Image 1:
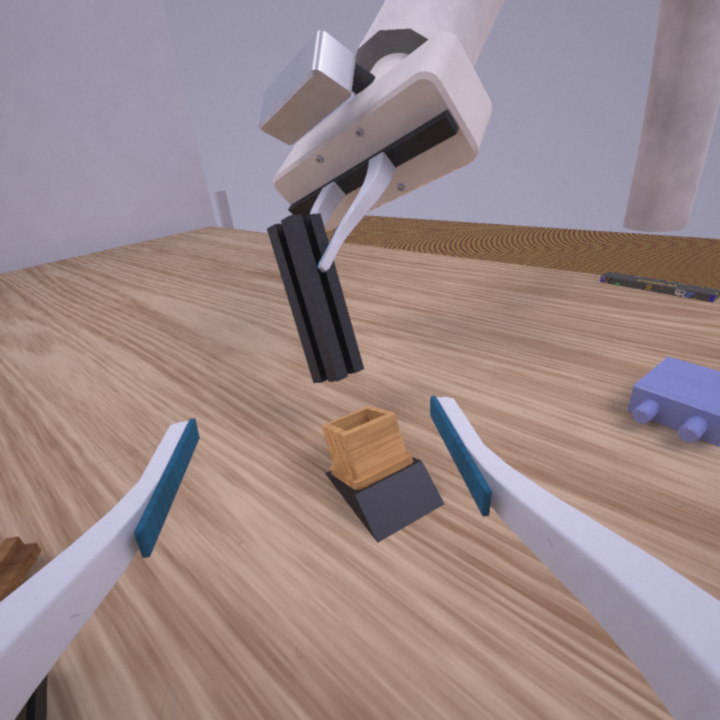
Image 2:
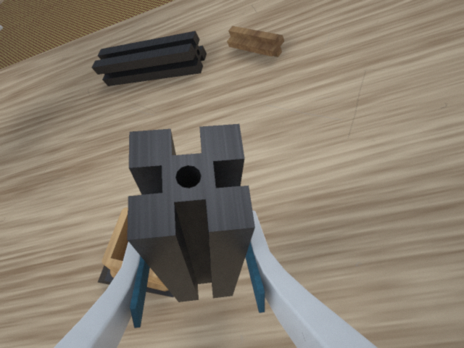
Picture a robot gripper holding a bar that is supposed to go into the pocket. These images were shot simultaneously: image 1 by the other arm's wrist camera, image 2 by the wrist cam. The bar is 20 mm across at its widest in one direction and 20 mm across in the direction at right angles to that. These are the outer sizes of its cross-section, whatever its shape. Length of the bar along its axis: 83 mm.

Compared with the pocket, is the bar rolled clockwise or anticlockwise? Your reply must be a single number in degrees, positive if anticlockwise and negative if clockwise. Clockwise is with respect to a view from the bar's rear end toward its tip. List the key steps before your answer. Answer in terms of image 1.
Across its tip, its midline runs from (325, 382) to (351, 370)
Matched to the pocket, that would run from (322, 382) to (355, 370)
So it's rolled about 19° anticlockwise
Answer: +19

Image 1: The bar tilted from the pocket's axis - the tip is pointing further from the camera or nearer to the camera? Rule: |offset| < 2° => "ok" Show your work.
If it were straight, the bar would be seen about 80° from end-on
It's seen about 80° from end-on
Its rear end leans 80 - 80 = 0°
Answer: ok

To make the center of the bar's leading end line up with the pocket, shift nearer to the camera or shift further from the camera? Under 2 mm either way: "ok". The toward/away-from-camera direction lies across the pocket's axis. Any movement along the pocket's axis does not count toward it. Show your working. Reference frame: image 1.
Image 1: tip at (338, 376), pocket at (357, 419)
Image 2: tip at (203, 271), pocket at (141, 240)
Let g be the gap along the axis, d the offset away from image 1's camera, and s the offset to the right in image 1
s ≈ -2.8 mm
In image 1 it looks 24.4 mm out along the axis: 0.96 g + 0.28 d = 24.4
In image 2 it looks -23.4 mm out along the axis: 0.34 g - 0.9 d - 0.27 s = -23.4
Solving: g = 15.8 mm, d = 32.8 mm
Answer: Nearer

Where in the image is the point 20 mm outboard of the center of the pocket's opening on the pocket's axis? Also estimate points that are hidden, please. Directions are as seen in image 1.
(345, 377)

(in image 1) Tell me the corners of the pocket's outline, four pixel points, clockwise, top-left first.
(329, 423), (366, 408), (386, 413), (347, 431)

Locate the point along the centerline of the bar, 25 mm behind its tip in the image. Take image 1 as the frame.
(325, 330)

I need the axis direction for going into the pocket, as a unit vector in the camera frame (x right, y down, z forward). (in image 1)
[0.27, 0.95, 0.14]

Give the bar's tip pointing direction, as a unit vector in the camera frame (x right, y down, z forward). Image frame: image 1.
[0.27, 0.95, 0.14]

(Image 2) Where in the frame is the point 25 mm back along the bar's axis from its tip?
(201, 256)

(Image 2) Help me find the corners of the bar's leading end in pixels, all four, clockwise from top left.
(176, 248), (226, 243), (232, 296), (178, 302)

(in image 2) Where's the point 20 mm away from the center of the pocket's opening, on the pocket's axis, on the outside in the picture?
(131, 226)

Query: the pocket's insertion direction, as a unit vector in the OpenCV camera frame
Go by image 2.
[-0.04, 0.45, 0.89]

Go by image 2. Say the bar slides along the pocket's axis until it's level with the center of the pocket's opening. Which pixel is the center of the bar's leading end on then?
(204, 279)

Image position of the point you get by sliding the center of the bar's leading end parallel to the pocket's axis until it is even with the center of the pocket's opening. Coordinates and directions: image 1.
(347, 404)

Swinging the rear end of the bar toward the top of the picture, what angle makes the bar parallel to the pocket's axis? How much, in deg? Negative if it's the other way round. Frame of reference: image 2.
0
